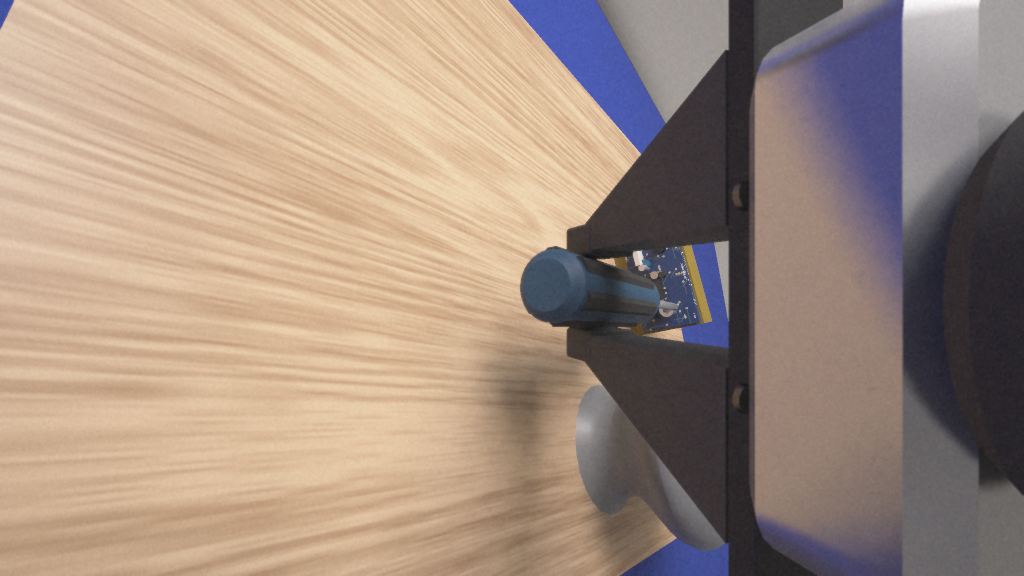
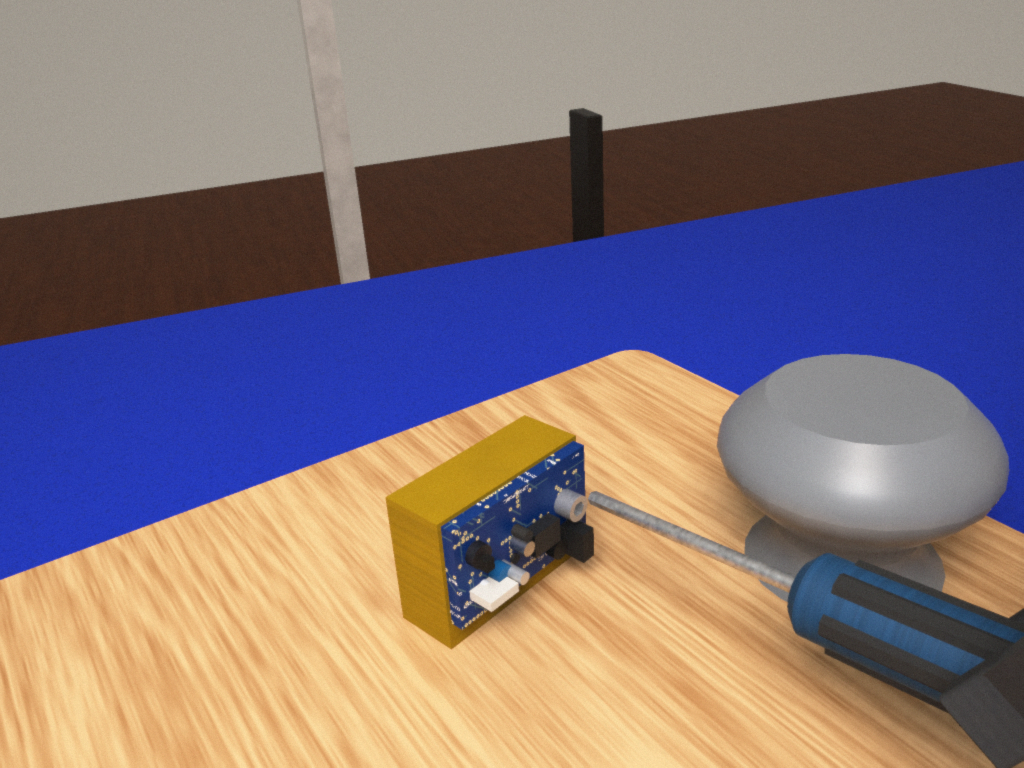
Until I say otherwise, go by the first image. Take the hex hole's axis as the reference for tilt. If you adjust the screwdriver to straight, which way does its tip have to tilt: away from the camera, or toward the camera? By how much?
Toward the camera, 3 degrees
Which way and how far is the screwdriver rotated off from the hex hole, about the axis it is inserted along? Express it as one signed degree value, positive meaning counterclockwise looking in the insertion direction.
-14°
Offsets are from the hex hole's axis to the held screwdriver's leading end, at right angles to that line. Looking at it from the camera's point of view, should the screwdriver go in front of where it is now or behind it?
behind
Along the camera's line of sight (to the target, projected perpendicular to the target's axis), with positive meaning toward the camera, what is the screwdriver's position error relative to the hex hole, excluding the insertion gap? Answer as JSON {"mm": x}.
{"mm": 6.4}
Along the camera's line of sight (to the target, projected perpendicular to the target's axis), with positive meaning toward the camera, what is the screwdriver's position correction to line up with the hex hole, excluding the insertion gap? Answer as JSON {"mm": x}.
{"mm": -6.4}
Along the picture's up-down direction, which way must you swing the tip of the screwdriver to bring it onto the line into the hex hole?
Upward
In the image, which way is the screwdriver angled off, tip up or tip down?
Tip down
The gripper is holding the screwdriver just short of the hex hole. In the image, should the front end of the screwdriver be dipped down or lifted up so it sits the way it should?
up
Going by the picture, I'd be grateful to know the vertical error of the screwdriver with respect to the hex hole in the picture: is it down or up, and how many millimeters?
Up, 1.0 mm
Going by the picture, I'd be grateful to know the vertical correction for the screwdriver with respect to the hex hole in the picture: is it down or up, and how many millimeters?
Down, 1.0 mm
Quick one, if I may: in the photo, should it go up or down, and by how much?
Down, 1.0 mm
